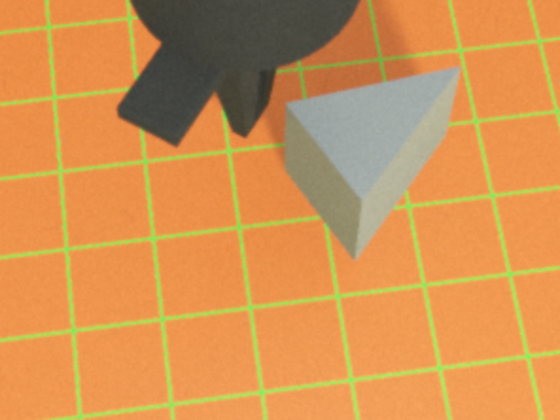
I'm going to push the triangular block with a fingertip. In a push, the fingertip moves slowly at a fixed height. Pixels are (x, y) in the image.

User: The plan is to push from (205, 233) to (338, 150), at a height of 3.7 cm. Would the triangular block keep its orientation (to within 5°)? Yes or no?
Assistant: Yes
